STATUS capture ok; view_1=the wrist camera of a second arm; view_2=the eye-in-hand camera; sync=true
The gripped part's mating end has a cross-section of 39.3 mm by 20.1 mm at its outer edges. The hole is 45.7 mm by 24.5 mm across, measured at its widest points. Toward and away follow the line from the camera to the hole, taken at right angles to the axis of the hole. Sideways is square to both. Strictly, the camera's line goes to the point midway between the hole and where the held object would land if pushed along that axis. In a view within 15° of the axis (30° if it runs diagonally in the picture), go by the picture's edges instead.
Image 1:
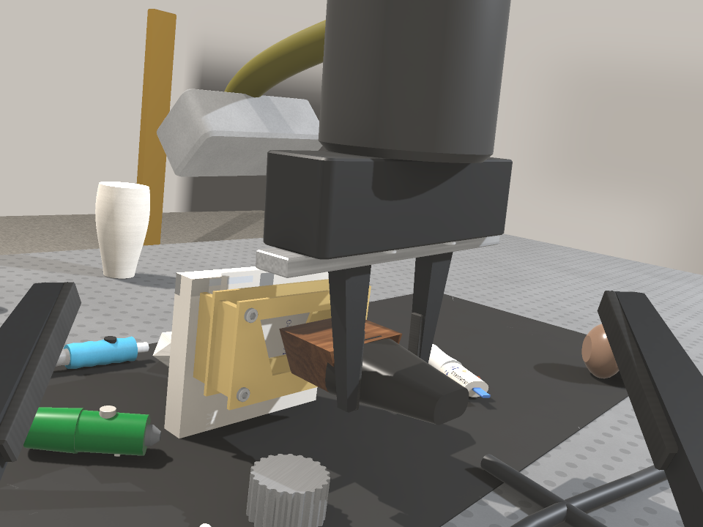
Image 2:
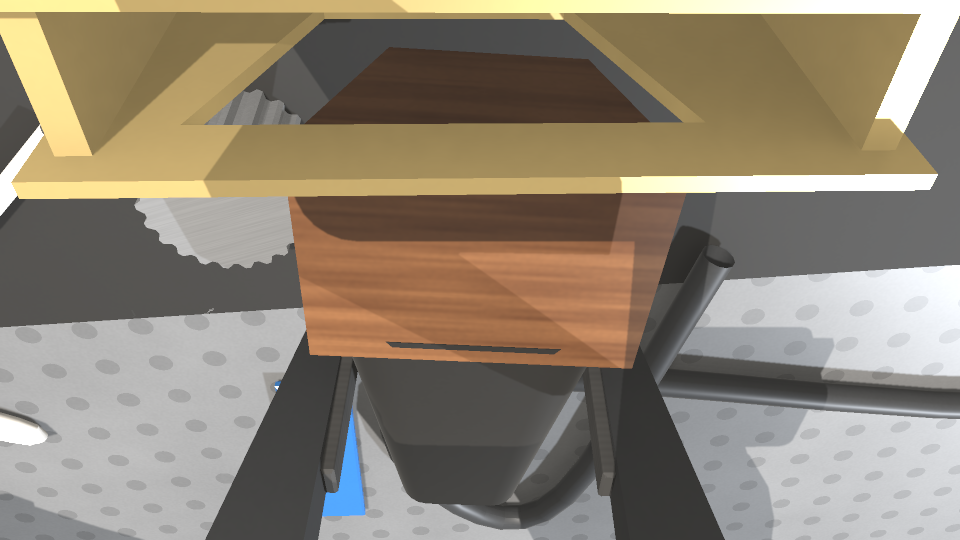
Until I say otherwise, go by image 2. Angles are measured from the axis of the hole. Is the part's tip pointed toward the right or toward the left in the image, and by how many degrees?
Toward the right, 2°
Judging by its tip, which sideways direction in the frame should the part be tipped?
Left
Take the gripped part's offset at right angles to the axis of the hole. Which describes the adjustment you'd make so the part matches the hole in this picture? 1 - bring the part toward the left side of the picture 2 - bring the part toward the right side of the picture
1
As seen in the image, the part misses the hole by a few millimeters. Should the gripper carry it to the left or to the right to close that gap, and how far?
To the left, 4.5 mm
